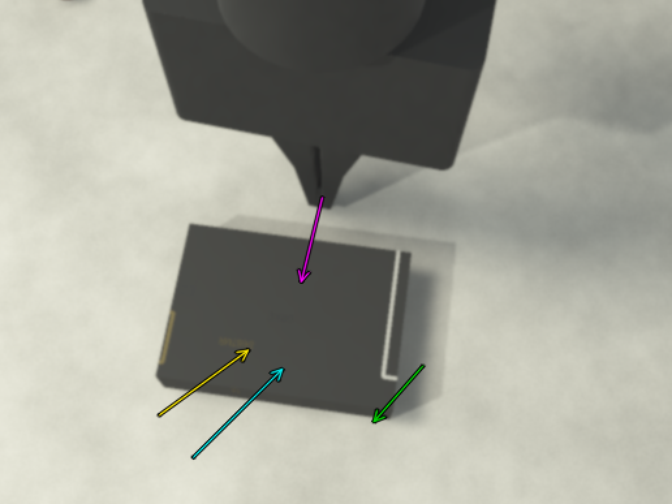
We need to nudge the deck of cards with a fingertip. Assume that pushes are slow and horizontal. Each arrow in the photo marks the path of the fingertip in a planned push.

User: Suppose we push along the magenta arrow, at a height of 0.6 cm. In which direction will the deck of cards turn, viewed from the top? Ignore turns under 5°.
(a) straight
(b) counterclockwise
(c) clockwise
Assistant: a
